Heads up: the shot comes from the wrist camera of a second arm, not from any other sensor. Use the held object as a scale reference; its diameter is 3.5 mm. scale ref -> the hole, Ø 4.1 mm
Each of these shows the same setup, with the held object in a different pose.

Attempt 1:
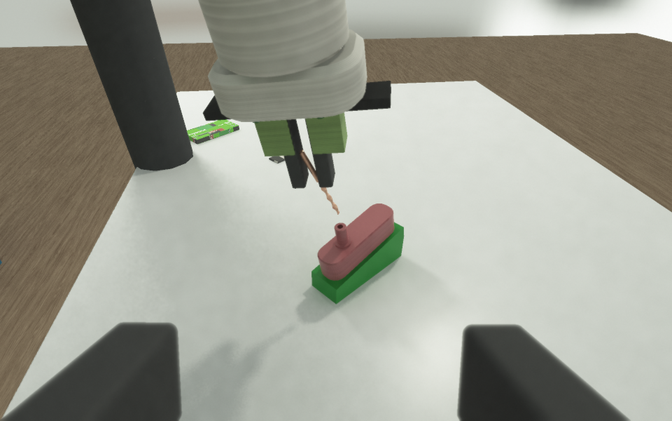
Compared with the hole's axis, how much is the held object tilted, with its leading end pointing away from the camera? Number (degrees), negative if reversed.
-4
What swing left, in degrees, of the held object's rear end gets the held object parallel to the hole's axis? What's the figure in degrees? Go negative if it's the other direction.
-17
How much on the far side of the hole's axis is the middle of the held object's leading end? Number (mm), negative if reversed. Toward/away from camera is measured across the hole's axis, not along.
2.9
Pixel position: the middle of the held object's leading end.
[338, 212]
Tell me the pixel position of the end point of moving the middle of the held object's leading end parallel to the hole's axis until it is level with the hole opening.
[340, 223]

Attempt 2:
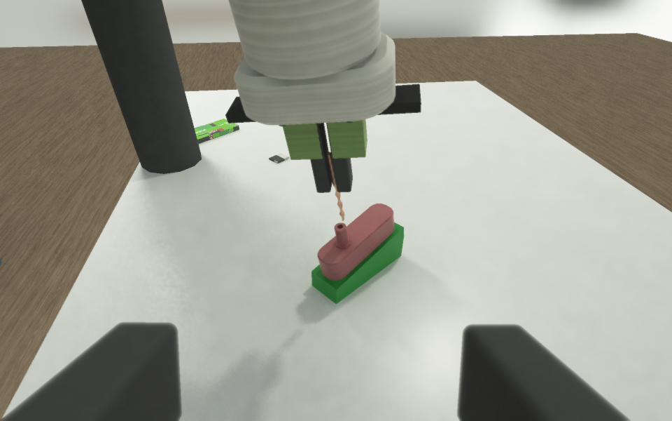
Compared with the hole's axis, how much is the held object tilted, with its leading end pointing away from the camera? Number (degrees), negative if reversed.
0
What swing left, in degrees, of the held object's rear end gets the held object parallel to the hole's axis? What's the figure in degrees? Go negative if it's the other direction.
-2
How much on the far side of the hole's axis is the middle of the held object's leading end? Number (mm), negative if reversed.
-2.6
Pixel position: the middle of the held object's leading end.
[343, 219]
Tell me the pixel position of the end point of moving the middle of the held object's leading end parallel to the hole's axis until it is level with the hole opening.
[344, 228]

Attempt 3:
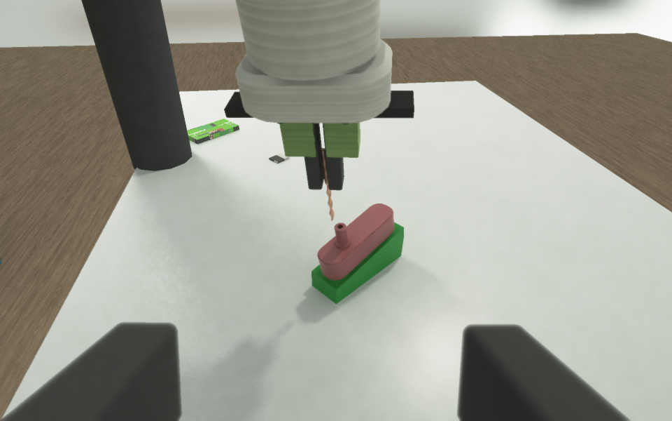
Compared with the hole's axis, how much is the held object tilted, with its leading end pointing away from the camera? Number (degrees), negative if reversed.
-6
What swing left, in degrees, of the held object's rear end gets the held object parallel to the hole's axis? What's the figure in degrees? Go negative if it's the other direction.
3
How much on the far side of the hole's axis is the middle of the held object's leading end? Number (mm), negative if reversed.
2.4
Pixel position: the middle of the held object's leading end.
[332, 219]
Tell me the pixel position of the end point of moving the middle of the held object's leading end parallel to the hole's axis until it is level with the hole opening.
[333, 225]

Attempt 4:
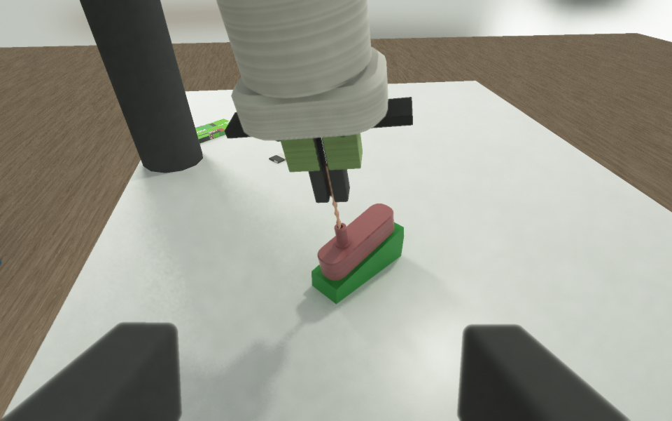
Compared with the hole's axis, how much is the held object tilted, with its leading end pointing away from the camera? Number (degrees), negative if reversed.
0
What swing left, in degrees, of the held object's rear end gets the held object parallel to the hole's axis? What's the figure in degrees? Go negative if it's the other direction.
-1
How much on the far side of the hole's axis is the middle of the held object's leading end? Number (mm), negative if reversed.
-1.7
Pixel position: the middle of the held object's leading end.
[339, 227]
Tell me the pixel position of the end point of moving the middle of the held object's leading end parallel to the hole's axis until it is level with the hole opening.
[339, 228]

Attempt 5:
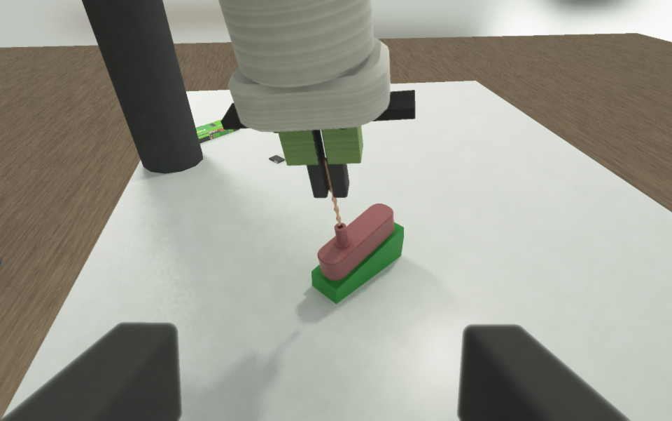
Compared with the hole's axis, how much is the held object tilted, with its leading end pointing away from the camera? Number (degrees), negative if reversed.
0
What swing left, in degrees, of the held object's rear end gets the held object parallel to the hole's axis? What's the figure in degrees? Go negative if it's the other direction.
-2
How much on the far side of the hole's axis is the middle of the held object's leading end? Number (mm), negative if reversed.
-4.8
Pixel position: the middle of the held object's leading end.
[339, 224]
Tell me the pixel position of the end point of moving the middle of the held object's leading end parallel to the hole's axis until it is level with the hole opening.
[340, 231]

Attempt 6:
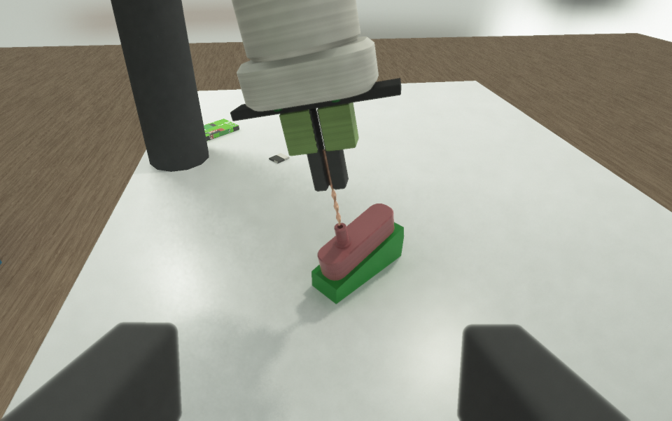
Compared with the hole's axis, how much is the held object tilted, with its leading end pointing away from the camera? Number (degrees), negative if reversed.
-16
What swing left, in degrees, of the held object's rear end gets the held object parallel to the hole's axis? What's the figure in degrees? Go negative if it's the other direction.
-1
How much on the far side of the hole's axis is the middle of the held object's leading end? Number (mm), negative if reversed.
0.1
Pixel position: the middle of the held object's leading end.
[339, 224]
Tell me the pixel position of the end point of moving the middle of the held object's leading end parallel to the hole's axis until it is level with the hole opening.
[340, 226]
